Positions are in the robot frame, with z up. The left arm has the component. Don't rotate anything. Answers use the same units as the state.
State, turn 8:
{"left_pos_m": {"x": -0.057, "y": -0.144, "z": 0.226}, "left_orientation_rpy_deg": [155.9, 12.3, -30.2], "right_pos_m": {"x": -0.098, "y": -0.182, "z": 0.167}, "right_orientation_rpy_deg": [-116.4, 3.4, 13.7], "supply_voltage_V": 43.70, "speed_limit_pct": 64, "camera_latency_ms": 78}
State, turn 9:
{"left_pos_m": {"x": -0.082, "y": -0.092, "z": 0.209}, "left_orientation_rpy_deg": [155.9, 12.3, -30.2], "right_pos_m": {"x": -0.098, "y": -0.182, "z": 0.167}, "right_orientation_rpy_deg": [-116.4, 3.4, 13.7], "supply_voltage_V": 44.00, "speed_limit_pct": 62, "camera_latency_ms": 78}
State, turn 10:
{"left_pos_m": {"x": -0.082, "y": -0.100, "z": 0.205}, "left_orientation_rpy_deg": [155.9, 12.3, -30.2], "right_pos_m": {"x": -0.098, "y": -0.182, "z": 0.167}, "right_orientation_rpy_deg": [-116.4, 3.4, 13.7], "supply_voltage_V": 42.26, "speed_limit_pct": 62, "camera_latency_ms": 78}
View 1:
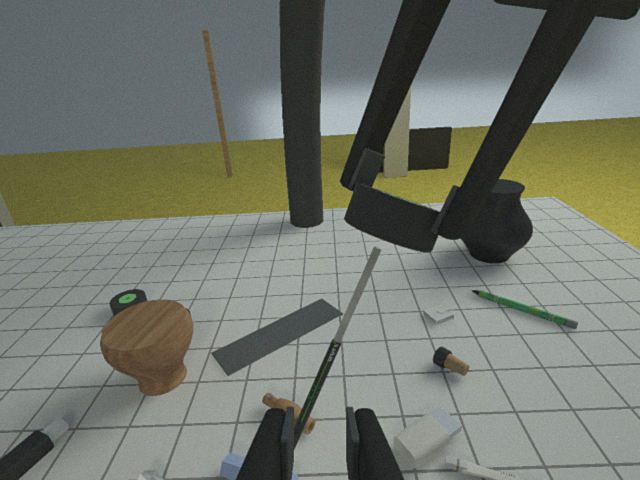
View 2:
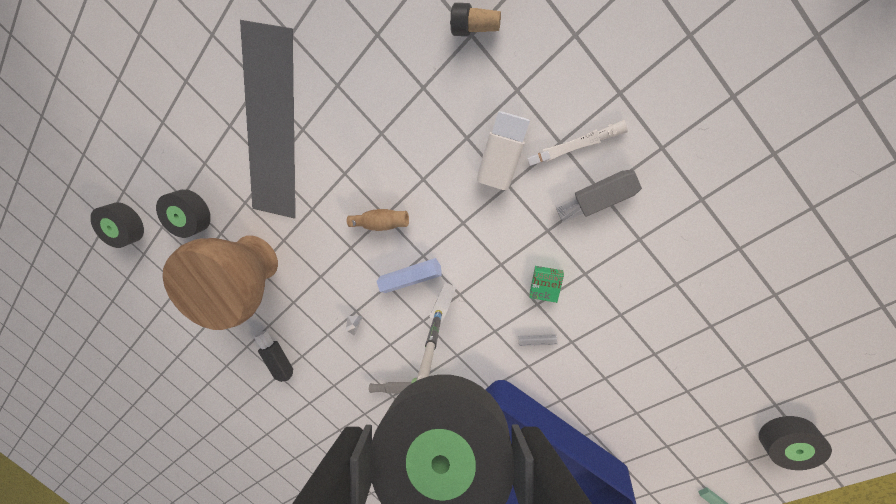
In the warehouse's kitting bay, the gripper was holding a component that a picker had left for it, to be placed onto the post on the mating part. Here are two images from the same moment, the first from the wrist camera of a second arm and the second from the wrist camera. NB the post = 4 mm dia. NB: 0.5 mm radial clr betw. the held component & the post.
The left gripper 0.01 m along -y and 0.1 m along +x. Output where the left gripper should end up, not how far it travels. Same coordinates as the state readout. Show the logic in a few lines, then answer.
Now at {"x": -0.082, "y": -0.100, "z": 0.205}
Move by {"x": 0.100, "y": -0.010, "z": 0.000}
x: -0.082 + 0.100 = 0.018
y: -0.100 - 0.010 = -0.110
z: 0.205 + 0.000 = 0.205
Final answer: {"x": 0.018, "y": -0.110, "z": 0.205}
